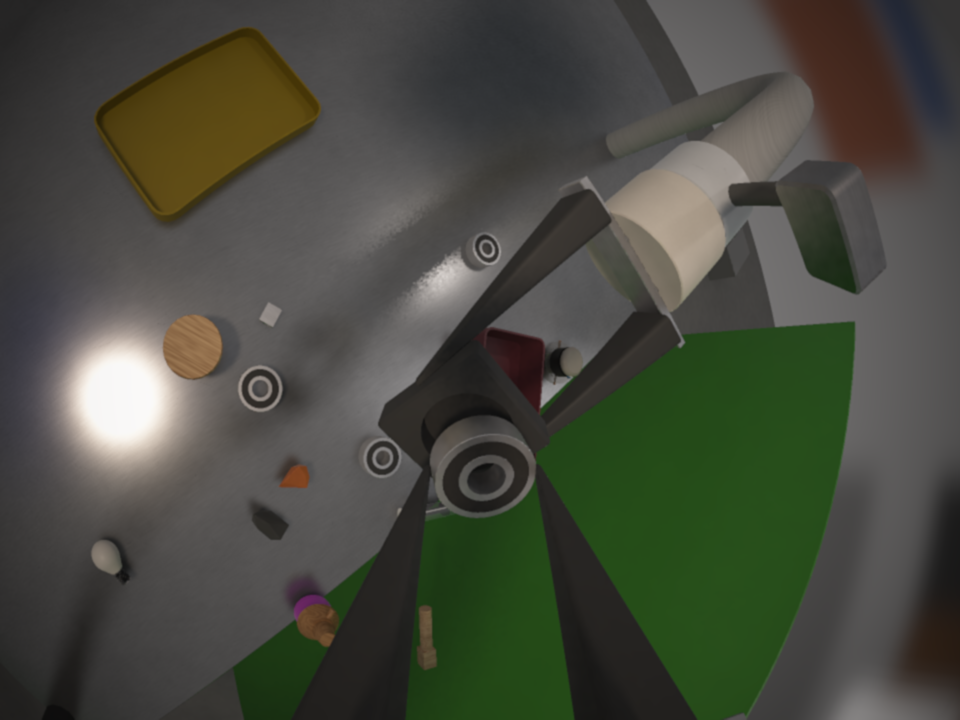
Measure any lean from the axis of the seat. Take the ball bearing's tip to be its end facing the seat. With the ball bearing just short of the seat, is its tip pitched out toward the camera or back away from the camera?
Back away from the camera
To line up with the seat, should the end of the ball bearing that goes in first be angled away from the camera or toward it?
toward
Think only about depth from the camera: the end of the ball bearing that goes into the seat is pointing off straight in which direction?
Away from the camera
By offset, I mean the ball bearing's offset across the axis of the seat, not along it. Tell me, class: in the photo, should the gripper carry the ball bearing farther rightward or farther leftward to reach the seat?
It should carry it farther leftward.
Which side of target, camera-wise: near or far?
Far.
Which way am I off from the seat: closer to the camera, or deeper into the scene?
Deeper into the scene.
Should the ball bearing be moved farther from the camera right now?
No
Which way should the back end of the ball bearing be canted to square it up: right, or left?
It should be canted left.
